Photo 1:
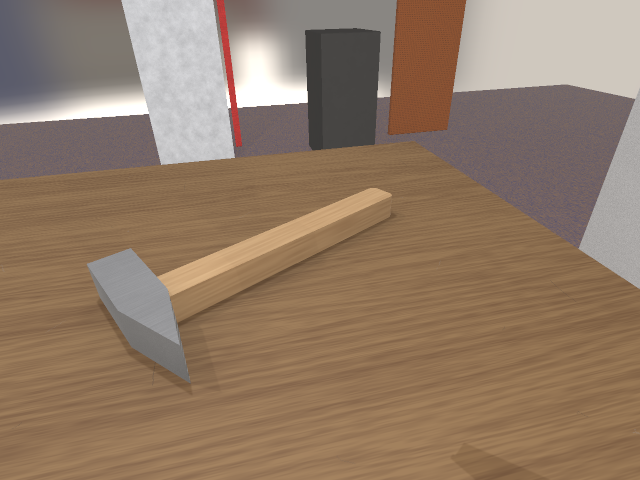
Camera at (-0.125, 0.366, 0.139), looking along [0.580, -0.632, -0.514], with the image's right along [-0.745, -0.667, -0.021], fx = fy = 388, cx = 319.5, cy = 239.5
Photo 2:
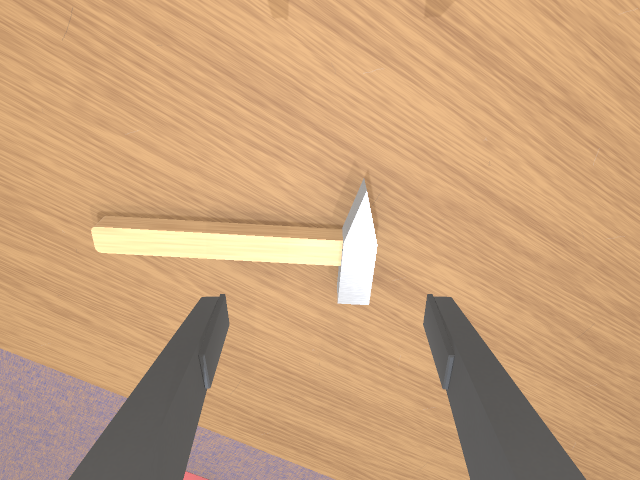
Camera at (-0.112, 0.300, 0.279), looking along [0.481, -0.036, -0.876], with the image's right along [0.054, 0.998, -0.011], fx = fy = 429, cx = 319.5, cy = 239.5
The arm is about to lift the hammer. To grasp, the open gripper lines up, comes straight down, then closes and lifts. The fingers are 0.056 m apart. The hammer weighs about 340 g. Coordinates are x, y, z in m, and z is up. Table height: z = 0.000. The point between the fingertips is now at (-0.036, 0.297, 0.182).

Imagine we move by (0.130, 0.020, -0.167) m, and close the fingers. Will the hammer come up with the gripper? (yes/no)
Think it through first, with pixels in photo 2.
Open fingertips: (323, 307) and (396, 307)
Their height above the table: 0.014 m
Way in: clear.
Between the pads: nothing. They close 0.004 m to the side of it.
Answer: no

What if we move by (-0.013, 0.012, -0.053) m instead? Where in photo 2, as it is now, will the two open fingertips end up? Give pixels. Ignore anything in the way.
(282, 193) and (430, 192)

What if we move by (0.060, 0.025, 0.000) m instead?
(325, 442) and (485, 443)

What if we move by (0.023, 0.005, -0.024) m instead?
(265, 318) and (421, 318)
